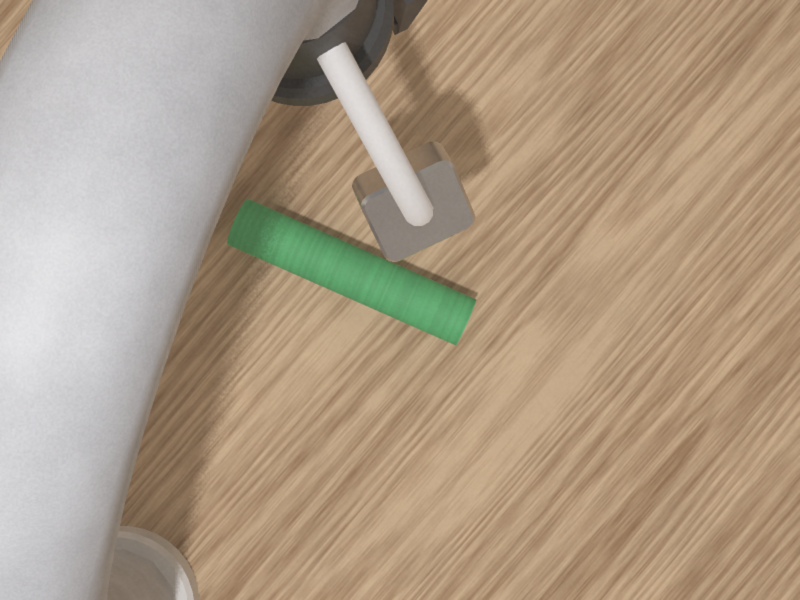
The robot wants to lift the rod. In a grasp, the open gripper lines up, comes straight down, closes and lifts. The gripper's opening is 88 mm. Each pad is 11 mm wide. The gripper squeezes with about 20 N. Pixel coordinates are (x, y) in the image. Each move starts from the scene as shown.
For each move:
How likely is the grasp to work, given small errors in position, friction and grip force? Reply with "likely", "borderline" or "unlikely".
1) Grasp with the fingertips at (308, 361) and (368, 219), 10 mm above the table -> likely
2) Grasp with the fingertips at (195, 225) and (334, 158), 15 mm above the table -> unlikely
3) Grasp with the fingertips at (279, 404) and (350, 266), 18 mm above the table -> unlikely
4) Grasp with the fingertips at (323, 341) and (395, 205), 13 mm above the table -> likely
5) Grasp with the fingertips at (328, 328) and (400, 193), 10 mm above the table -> likely
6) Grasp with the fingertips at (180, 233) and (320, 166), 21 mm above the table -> unlikely
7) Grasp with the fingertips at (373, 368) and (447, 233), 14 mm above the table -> likely
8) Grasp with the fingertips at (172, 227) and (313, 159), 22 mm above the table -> unlikely
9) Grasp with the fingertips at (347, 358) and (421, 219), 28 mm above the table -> unlikely
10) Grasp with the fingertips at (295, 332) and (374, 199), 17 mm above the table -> borderline
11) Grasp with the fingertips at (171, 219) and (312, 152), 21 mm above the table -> unlikely
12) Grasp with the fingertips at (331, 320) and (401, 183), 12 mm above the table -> likely
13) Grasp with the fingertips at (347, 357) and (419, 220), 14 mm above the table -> likely
